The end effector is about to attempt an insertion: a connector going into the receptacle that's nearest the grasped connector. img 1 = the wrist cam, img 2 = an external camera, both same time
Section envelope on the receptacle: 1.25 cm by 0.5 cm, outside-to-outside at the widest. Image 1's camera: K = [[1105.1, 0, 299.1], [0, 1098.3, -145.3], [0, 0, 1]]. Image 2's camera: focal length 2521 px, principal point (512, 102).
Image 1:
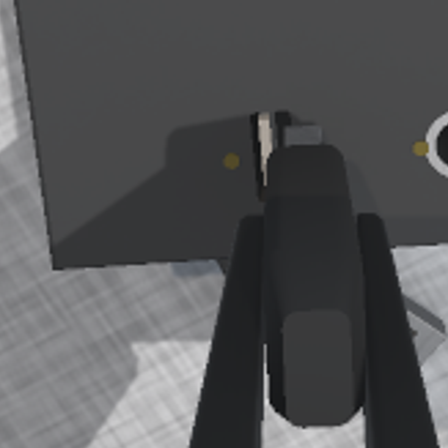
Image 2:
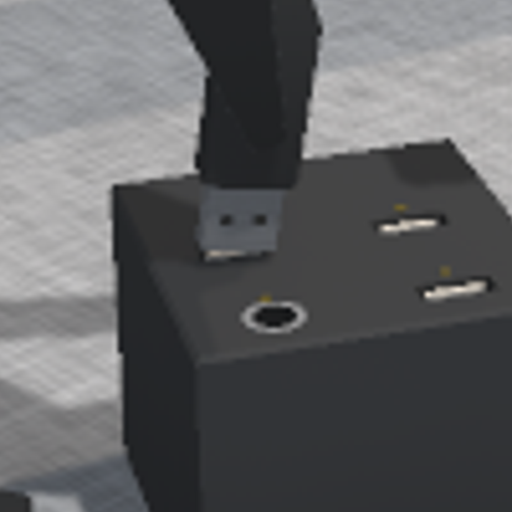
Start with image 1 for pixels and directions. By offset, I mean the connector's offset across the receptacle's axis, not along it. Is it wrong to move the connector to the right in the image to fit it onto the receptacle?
Yes
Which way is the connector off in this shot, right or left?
It's off to the right.
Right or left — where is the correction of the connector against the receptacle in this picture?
Left
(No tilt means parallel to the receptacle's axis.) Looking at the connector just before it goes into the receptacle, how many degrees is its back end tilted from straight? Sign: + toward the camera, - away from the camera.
+9.1°
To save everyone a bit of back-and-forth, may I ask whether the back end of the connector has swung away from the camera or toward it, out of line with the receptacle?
Toward
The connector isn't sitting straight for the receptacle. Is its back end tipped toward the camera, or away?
Toward
